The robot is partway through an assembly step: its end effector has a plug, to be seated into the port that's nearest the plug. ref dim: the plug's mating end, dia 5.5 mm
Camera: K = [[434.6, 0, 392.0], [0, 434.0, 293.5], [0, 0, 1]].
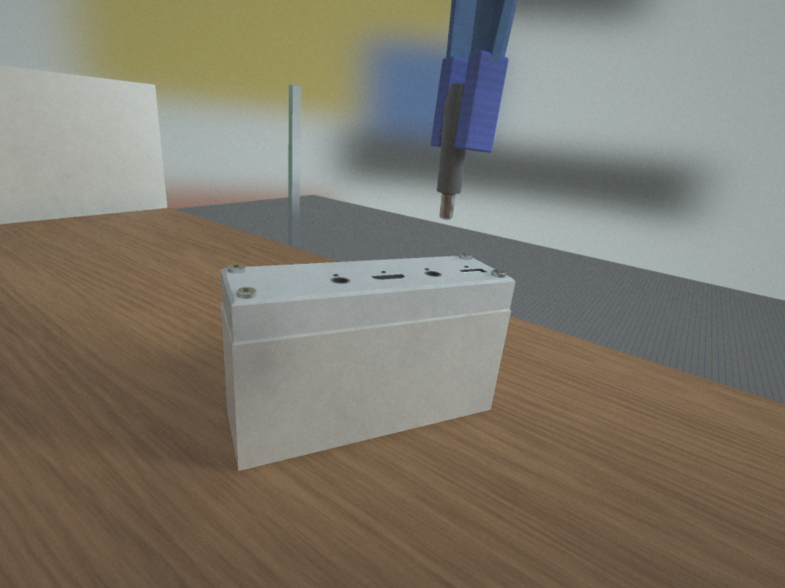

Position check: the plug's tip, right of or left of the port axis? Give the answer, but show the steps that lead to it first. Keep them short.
Leading end at (445, 218), port at (433, 273)
Gap along the axis ≈ 24.8 mm
Pushed straight in, it lands at (438, 276)
Its miss has a component of 5.0 px right
Scale that way ≈ 2.33 px/mm
Offset = 5.0 / 2.33 = 2.1 mm
Final answer: Right
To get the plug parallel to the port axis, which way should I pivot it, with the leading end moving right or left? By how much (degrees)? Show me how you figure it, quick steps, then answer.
Leading end at (445, 218)
30 mm back along its center line: (454, 141)
If it were straight, that would be at (456, 141)
The difference has a component of 2.2 px left
At about 2.65 px/mm, that's 2.2 / 2.65 = 0.8 mm
Its top leans asin(0.8 / 30) = 2° that way, so its leading end points right
Final answer: Left, 2°
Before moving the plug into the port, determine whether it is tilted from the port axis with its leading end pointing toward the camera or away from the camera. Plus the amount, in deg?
Away, 4°
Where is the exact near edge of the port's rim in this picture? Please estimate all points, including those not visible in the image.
(432, 275)
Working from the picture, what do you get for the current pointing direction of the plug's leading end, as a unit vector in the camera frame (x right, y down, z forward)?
[-0.05, 0.91, 0.42]
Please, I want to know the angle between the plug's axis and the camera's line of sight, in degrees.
75°
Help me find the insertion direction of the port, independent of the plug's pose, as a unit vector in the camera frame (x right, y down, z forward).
[-0.09, 0.93, 0.36]
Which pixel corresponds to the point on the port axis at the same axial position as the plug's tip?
(440, 217)
